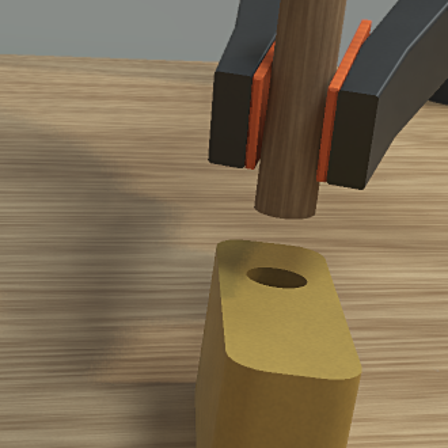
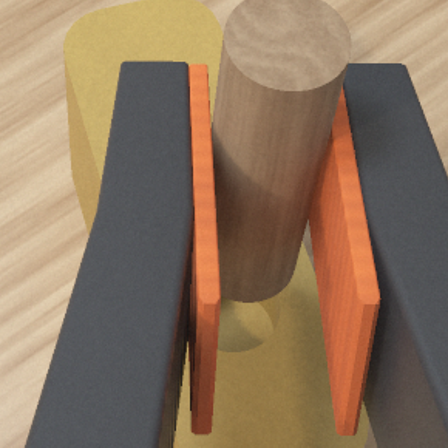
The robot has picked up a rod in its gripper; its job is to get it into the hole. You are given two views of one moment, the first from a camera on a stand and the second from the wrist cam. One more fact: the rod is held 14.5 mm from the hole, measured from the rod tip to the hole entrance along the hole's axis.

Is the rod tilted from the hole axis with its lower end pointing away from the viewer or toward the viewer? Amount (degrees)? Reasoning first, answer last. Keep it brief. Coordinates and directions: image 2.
Lower end at x=245, y=256
30 mm back along its center line: x=272, y=116
If it were straight, that would be at x=266, y=124
The difference has a component of 9.7 px away from the viewer
At about 8.24 px/mm, that's 9.7 / 8.24 = 1.2 mm
Its top leans asin(1.2 / 30) = 2° that way, so its lower end points toward the viewer
Final answer: 2° toward
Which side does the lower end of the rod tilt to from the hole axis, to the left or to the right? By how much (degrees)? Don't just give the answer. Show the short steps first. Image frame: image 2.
Lower end at x=245, y=256
30 mm back along its center line: x=272, y=116
If it were straight, that would be at x=266, y=124
The difference has a component of 5.0 px to the right
At about 9.78 px/mm, that's 5.0 / 9.78 = 0.5 mm
Its top leans asin(0.5 / 30) = 1° that way, so its lower end points to the left
Final answer: 1° left
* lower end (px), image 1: x=284, y=209
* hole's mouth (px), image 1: x=276, y=277
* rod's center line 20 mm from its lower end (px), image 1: x=297, y=112
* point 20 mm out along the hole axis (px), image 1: x=292, y=183
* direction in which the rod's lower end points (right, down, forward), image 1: [-0.05, 0.92, 0.40]
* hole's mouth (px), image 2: x=231, y=306
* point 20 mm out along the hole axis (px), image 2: x=242, y=234
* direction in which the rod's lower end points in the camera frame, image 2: [-0.04, 0.62, 0.78]
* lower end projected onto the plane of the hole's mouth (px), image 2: x=237, y=306
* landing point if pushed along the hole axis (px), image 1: x=273, y=276
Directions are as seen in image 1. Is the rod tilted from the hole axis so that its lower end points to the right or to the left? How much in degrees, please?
2° right
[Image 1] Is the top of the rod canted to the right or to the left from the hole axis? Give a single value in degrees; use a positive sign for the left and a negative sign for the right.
2
